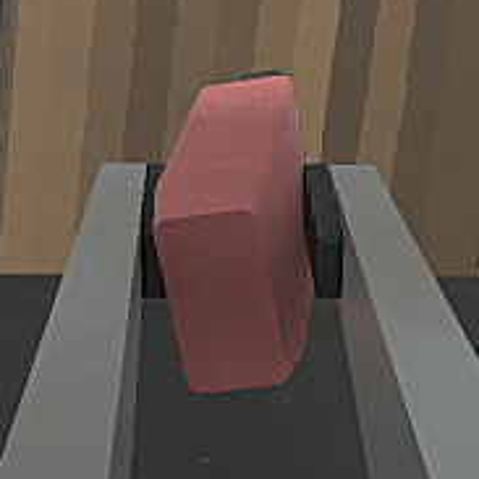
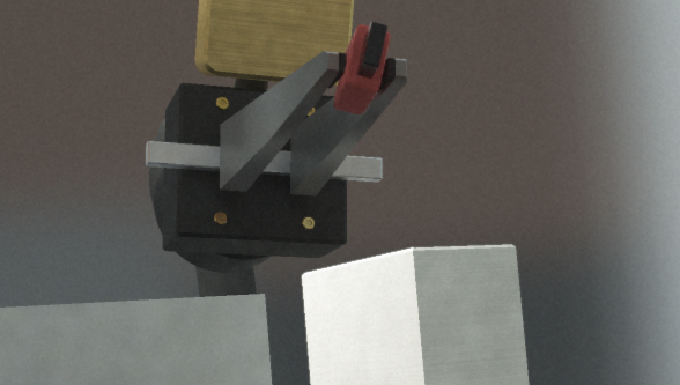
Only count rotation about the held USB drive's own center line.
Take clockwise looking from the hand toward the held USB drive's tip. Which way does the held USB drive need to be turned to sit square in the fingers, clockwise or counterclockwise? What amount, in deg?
Clockwise, 12°
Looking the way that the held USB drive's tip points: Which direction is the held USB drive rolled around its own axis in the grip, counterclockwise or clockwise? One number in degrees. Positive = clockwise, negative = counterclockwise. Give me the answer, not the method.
-12
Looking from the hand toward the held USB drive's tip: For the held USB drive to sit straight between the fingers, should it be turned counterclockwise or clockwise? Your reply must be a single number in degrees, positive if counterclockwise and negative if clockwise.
-12
